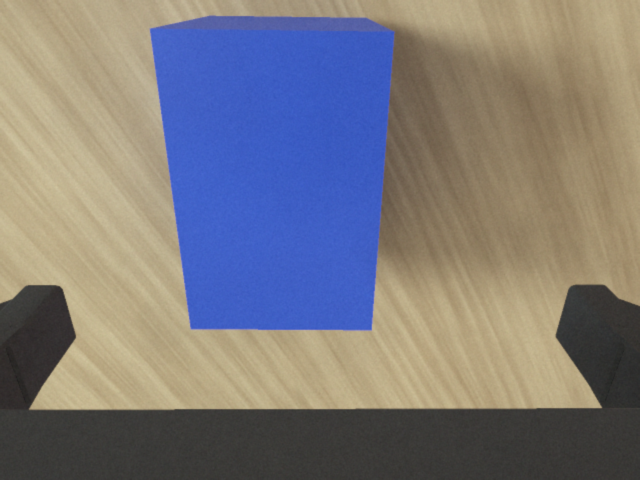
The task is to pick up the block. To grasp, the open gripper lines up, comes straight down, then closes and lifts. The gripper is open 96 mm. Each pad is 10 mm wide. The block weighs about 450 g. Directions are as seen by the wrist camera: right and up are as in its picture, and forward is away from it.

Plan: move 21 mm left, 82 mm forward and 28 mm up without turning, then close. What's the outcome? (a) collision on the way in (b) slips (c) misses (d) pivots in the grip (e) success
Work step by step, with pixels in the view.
Open fingertips: [130, 200] and [393, 200]
Their height above the table: 54 mm
Way in: clear.
The fingers overlap it by 26 mm from their tips.
Width at the pads: 64 mm
Once gripped, the pads press on it head-on.
Weight: about 450 g
Center of mass: [285, 162], 11 mm horizontally from the middle of where it's gripped
The pads can hold that.
Answer: e

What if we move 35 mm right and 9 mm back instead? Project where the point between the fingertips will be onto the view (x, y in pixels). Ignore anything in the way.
[513, 319]

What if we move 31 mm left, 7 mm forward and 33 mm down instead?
[171, 465]
